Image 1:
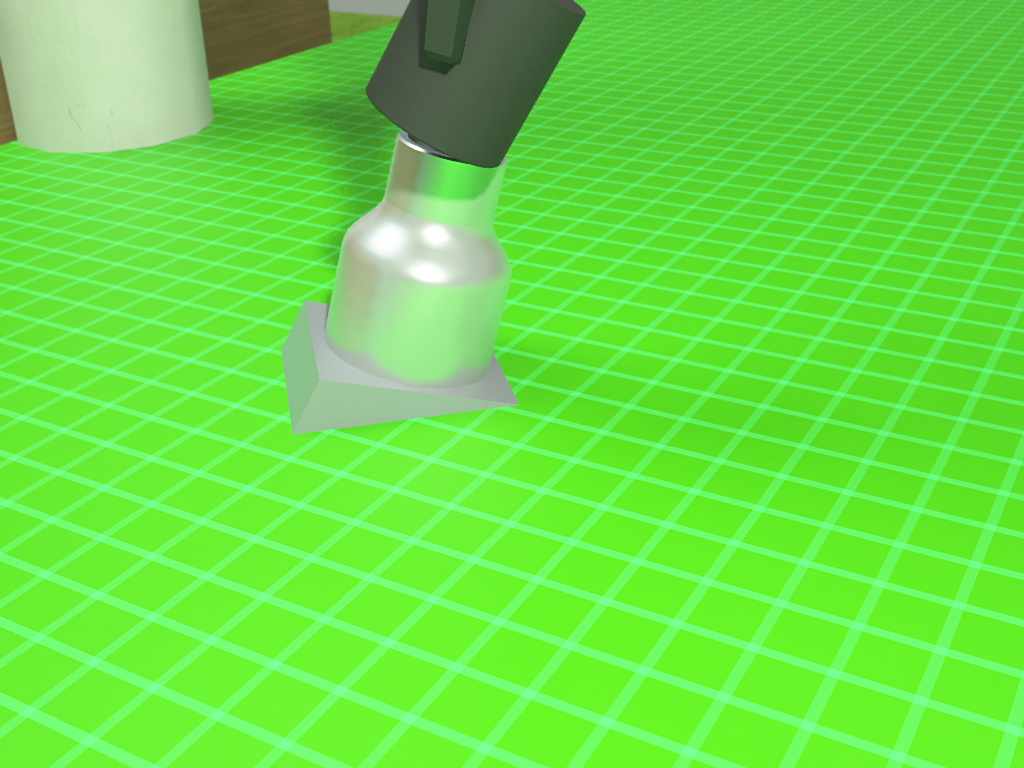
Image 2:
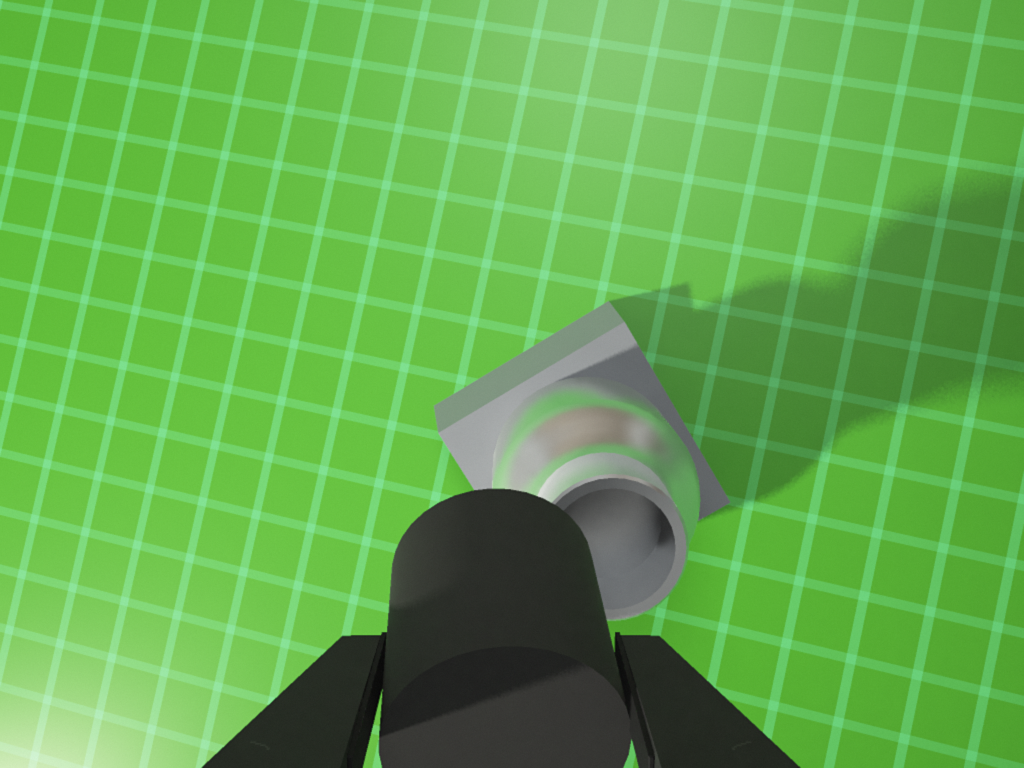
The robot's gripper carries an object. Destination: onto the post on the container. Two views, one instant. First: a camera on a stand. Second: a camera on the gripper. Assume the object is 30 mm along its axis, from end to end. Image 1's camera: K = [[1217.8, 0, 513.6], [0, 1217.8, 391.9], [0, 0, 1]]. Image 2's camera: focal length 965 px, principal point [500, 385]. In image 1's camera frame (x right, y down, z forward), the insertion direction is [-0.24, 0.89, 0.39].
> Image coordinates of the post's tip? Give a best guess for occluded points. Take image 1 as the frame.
[453, 145]
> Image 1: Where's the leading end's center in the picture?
[433, 127]
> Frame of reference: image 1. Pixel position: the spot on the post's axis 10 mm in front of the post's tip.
[464, 93]
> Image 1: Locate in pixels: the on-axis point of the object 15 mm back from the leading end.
[474, 51]
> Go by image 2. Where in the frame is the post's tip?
[612, 549]
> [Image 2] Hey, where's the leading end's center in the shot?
[492, 572]
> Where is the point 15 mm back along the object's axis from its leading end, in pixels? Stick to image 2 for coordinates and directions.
[498, 649]
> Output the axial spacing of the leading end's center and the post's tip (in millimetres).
6
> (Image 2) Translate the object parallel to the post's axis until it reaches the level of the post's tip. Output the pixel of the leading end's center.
[492, 556]
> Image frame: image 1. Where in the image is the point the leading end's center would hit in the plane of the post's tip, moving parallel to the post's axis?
[426, 159]
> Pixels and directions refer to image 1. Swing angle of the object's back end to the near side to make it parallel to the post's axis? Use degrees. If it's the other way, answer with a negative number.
-2
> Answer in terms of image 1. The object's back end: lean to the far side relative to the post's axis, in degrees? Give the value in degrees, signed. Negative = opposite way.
-2
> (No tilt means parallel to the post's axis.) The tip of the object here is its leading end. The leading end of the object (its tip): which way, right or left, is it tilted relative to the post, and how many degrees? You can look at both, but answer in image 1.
Left, 16°
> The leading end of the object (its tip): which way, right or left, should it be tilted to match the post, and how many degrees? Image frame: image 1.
Right, 16°
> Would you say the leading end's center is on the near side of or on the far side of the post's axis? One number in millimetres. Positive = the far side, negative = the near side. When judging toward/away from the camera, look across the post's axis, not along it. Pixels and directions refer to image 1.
-16
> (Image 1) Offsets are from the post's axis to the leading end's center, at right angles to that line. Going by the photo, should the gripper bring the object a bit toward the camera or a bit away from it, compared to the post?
A bit away from the camera, 16 mm.
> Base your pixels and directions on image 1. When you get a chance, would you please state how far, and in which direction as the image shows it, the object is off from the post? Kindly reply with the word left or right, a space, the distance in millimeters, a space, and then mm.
left 4 mm
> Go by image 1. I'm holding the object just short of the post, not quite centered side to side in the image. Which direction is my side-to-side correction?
Rightward.
